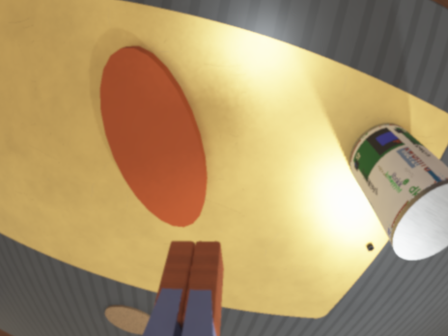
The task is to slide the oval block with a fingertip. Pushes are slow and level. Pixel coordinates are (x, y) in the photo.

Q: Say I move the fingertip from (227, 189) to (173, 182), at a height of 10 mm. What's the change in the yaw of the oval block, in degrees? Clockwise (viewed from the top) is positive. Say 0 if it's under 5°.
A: 17
